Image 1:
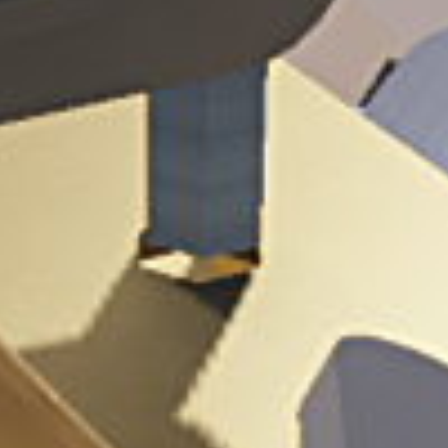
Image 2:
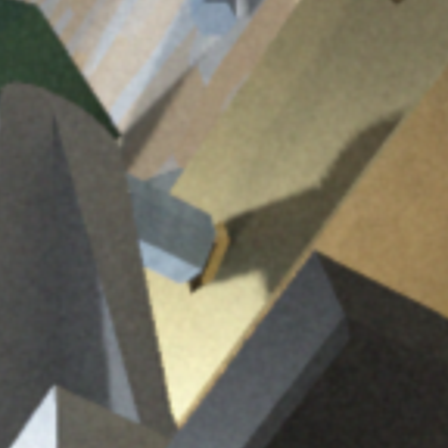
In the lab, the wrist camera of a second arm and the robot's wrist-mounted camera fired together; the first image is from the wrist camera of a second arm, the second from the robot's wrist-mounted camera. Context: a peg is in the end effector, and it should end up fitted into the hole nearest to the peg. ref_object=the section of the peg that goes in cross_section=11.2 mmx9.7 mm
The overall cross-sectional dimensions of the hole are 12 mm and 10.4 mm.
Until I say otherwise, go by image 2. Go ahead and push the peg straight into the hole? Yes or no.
Yes. It's lined up and straight, so slide it straight in.
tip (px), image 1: (203, 228)
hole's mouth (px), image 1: (199, 248)
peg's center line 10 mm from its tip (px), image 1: (205, 119)
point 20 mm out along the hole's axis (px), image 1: (204, 27)
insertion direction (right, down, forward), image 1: [-0.03, 0.85, 0.53]
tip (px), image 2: (196, 249)
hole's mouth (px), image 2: (206, 256)
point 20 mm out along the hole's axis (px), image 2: (89, 198)
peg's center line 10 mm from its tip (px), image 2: (138, 220)
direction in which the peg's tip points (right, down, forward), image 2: [0.87, 0.46, 0.16]
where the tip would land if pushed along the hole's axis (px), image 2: (207, 254)
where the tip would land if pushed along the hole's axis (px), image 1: (202, 249)
